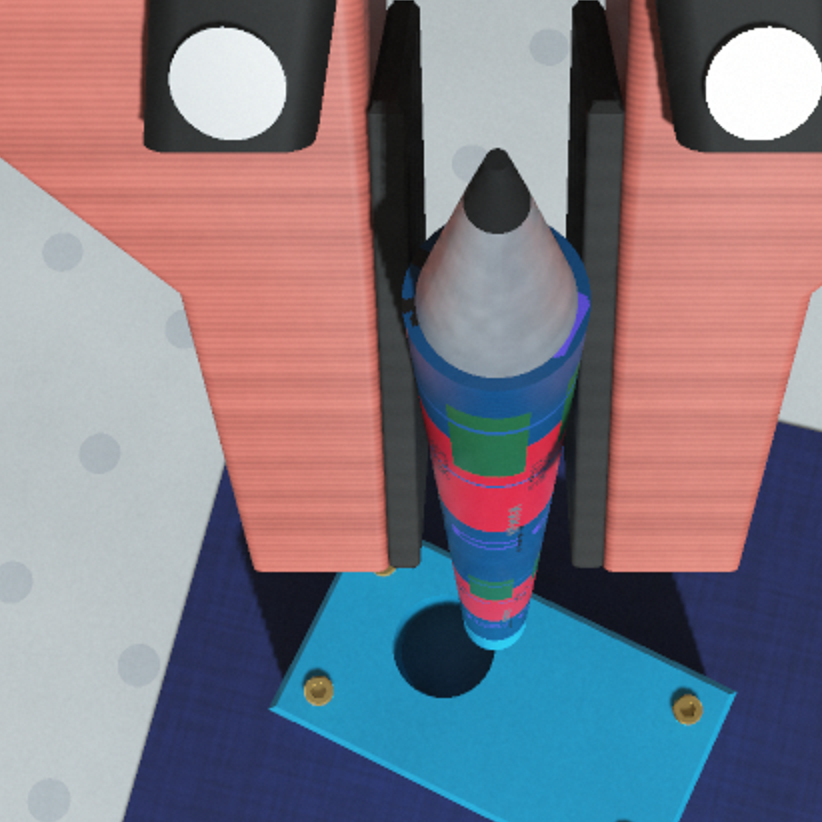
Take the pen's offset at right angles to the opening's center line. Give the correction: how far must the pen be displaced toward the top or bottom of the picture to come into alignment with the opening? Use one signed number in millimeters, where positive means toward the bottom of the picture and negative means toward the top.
+2 mm

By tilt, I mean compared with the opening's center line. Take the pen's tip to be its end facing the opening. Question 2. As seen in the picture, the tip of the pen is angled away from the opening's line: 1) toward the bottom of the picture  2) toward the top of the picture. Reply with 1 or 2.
1

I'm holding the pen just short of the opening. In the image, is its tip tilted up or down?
Down

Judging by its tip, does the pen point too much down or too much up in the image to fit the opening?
down

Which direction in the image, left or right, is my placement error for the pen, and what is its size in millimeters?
Right, 7 mm

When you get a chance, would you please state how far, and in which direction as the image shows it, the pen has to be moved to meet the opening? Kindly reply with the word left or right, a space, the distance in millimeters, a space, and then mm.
left 7 mm
